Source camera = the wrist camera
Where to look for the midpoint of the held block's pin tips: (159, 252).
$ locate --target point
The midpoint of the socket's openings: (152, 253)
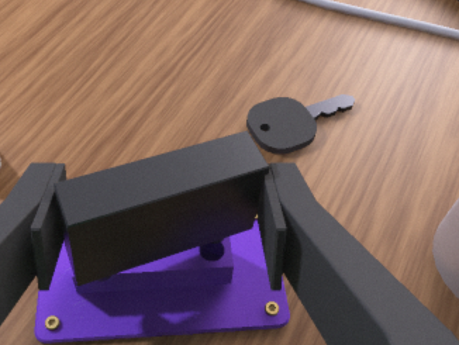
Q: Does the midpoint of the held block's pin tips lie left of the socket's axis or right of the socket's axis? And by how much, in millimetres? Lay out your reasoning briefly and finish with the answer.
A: Bottom at (159, 252), socket at (152, 253)
Gap along the axis ≈ 1.4 mm
Pushed straight in, it lands at (159, 255)
Its miss has a component of 6.9 px right
Scale that way ≈ 3.24 px/mm
Offset = 6.9 / 3.24 = 2.1 mm
Final answer: 2.1 mm right
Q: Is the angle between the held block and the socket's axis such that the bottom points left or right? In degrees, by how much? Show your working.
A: Bottom at (159, 252)
30 mm back along its center line: (163, 198)
If it were straight, that would be at (156, 198)
The difference has a component of 6.8 px right
At about 3.73 px/mm, that's 6.8 / 3.73 = 1.8 mm
Its rear end leans asin(1.8 / 30) = 3° that way, so its bottom points left
Final answer: 3° left
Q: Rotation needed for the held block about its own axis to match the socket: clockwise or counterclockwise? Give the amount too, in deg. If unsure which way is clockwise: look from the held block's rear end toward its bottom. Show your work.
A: Across its bottom, its midline runs from (90, 275) to (223, 232)
Matched to the socket, that would run from (88, 255) to (229, 250)
So it's rolled about 18° counterclockwise
Final answer: 18° clockwise
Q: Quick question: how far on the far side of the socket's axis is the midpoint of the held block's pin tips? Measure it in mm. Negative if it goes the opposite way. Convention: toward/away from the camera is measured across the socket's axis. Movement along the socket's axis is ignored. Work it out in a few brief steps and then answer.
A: Bottom at (159, 252), socket at (152, 253)
Gap along the axis ≈ 1.4 mm
Pushed straight in, it lands at (159, 255)
Its miss has a component of 2.3 px toward the camera
Scale that way ≈ 2.9 px/mm
Offset = 2.3 / 2.9 = 0.8 mm
Final answer: -0.8
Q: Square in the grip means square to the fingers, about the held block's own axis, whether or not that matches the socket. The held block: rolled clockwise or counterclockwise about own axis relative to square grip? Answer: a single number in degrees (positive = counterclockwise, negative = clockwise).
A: 22
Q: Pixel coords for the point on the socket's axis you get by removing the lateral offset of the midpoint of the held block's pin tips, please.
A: (152, 251)
